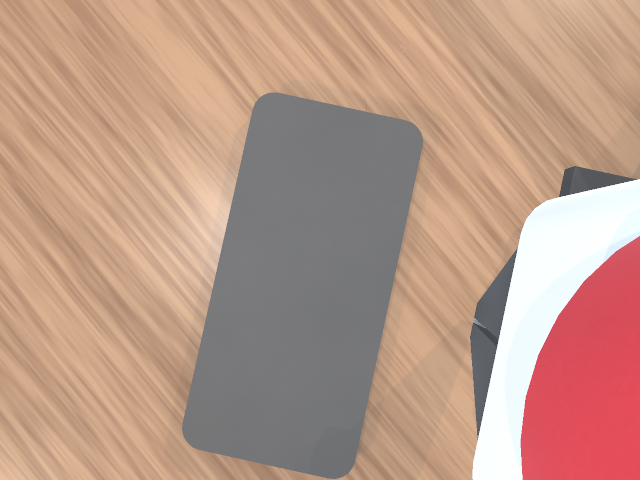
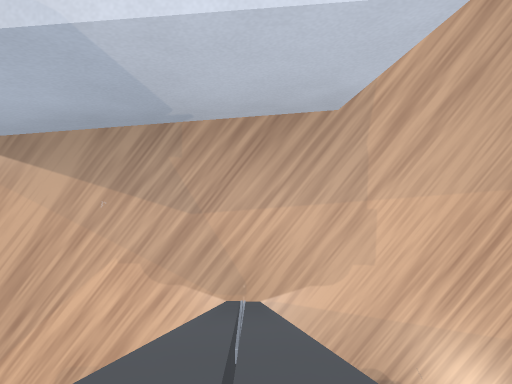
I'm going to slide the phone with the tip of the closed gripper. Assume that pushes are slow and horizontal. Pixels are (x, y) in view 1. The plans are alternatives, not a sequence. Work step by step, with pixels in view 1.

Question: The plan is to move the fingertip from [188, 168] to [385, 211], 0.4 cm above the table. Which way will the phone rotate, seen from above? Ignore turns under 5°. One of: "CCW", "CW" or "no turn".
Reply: Center of mass: [303, 283]
Looking along the push, its line passes 3.6 cm left of the center of mass.
Pushing on the left turns it clockwise.
Answer: CW

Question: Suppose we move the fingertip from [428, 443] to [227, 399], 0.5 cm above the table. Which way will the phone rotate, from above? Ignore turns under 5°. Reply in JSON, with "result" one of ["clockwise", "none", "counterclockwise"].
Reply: Center of mass: [303, 283]
Looking along the push, its line passes 5.3 cm left of the center of mass.
Pushing on the left turns it clockwise.
Answer: {"result": "clockwise"}

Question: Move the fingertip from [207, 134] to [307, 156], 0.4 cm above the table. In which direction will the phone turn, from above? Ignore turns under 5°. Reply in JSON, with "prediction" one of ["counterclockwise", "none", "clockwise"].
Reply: Center of mass: [303, 283]
Looking along the push, its line passes 5.2 cm left of the center of mass.
Pushing on the left turns it clockwise.
Answer: {"prediction": "clockwise"}

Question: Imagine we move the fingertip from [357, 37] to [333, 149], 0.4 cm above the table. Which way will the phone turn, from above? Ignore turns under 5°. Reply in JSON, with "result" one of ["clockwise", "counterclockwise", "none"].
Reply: Center of mass: [303, 283]
The line of the push goes through the center of mass.
That leaves almost no lever to turn it.
Answer: {"result": "none"}

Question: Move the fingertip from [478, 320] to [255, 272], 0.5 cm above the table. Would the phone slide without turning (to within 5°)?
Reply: Center of mass: [303, 283]
The line of the push goes through the center of mass.
That leaves almost no lever to turn it.
Answer: Yes
